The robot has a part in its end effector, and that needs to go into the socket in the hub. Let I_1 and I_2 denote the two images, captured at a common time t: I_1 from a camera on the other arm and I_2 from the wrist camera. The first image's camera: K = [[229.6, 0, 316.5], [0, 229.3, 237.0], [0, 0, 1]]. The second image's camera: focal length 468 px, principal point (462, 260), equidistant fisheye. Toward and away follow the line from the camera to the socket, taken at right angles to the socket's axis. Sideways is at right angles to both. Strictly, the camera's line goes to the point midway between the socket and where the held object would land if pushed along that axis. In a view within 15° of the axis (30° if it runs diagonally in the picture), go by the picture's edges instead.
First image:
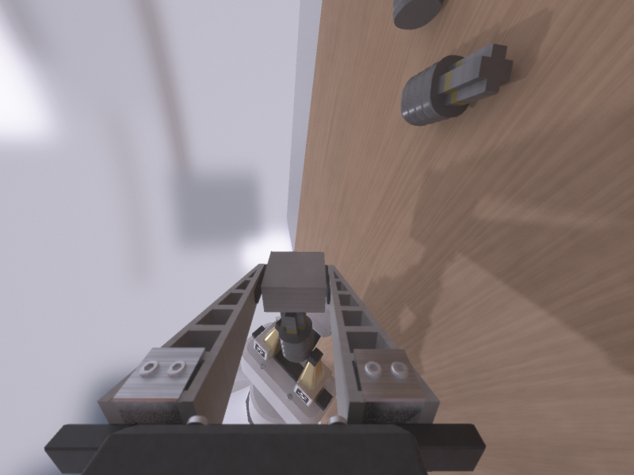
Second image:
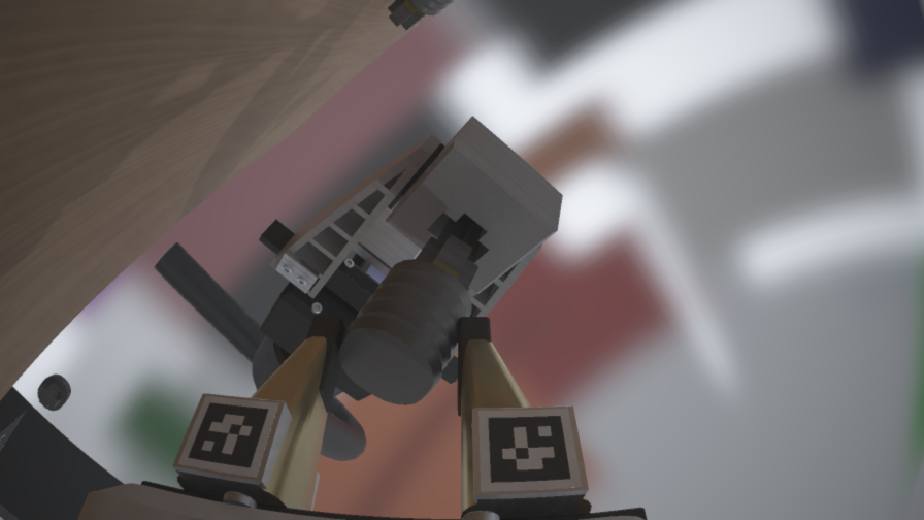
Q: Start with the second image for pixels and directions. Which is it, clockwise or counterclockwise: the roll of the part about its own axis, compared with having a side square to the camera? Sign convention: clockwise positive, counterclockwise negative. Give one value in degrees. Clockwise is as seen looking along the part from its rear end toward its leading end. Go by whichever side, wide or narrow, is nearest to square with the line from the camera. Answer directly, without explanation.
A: 2
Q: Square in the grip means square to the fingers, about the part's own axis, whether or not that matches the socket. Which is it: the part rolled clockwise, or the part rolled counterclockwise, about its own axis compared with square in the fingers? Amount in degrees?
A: Clockwise, 28°
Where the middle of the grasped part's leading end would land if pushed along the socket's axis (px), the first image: (292, 301)
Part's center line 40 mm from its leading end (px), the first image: (297, 343)
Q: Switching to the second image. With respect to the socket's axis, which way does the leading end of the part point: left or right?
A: Right
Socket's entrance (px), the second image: (457, 239)
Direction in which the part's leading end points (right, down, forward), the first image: [-0.04, -0.85, -0.52]
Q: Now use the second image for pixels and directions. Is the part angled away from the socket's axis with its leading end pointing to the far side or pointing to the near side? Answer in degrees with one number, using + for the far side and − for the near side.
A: 1
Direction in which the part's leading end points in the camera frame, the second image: [0.30, -0.54, 0.79]
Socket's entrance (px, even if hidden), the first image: (294, 298)
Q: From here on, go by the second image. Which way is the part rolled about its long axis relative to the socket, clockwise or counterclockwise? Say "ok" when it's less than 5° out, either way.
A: Counterclockwise
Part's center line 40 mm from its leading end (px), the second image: (393, 353)
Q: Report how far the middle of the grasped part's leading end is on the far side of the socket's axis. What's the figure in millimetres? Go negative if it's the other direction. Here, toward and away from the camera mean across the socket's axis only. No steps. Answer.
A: 2.7
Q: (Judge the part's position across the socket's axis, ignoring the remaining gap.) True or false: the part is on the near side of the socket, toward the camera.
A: False
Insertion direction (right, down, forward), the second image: [0.25, -0.58, 0.77]
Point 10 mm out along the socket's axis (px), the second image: (448, 259)
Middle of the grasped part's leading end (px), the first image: (292, 307)
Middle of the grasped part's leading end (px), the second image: (450, 258)
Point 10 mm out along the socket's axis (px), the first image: (294, 308)
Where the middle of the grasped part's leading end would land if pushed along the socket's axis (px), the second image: (455, 246)
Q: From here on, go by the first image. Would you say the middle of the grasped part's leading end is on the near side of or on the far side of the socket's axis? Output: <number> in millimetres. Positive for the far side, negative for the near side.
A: -2.4
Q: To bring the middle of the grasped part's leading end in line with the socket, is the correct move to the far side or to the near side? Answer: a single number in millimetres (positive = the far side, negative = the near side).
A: 2.4
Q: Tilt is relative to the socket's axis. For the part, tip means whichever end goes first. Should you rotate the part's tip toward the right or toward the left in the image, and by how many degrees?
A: Toward the right, 4°
